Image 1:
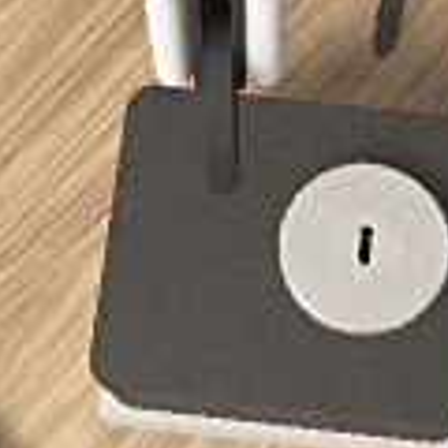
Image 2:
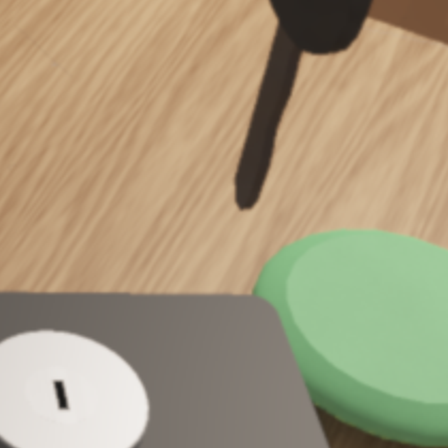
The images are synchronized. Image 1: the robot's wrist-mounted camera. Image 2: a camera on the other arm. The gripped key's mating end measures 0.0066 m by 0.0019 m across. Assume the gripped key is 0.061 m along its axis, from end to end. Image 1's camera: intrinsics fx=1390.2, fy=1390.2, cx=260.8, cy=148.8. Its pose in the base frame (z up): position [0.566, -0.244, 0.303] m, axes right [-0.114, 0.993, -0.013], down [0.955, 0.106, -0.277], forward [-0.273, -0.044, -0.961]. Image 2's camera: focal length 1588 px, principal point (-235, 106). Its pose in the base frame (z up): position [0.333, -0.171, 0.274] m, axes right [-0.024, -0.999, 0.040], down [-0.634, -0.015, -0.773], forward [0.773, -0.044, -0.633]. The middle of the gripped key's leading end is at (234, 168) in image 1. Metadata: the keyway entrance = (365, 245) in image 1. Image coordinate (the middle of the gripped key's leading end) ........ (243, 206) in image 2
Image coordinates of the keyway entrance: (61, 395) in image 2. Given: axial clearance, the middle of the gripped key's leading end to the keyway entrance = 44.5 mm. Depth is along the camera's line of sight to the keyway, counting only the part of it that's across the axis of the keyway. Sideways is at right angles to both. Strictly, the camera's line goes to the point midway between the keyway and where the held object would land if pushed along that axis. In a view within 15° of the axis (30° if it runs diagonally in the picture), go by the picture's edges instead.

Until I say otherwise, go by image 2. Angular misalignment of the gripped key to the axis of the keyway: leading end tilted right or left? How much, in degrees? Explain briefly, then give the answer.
Leading end at (243, 206)
30 mm back along its center line: (288, 51)
If it were straight, that would be at (290, 53)
The difference has a component of 3.4 px left
At about 7.24 px/mm, that's 3.4 / 7.24 = 0.5 mm
Its back end leans asin(0.5 / 30) = 1° that way, so its leading end points right
Final answer: right, 1°

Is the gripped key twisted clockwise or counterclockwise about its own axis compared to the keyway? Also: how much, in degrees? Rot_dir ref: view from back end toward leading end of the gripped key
counterclockwise, 7°

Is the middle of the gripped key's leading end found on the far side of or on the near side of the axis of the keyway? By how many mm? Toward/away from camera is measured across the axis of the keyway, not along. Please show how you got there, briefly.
Image 2: leading end at (243, 206), keyway at (61, 395)
Image 1: leading end at (234, 168), keyway at (365, 245)
Let g be the gap along the axis, d the offset away from image 2's camera, and s the offset to the right in image 2
s ≈ 19.9 mm
In image 2 it looks 35.6 mm out along the axis: 0.67 g + 0.74 d - 0.04 s = 35.6
In image 1 it looks 5.6 mm out along the axis: 0.22 g - 0.95 d + 0.22 s = 5.6
Solving: g = 44.4 mm, d = 9.0 mm
Final answer: far side, 9.0 mm

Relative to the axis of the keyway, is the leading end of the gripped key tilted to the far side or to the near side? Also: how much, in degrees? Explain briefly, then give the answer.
If it were straight, the gripped key would be seen about 50° from end-on
It's seen about 51° from end-on
Its back end leans 51 - 50 = 1° to the far side, so its leading end points to the near side
Final answer: near side, 1°

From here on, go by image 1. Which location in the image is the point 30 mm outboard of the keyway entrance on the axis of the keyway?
(376, 204)

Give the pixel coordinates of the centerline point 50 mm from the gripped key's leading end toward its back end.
(221, 59)

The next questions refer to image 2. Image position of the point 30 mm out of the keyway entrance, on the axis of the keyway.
(90, 272)

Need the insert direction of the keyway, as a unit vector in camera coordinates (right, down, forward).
[-0.04, 0.77, 0.63]

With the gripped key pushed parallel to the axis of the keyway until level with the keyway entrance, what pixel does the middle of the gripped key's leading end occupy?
(184, 393)

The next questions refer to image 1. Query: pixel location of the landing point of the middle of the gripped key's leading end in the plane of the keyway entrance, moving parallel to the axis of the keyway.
(242, 234)
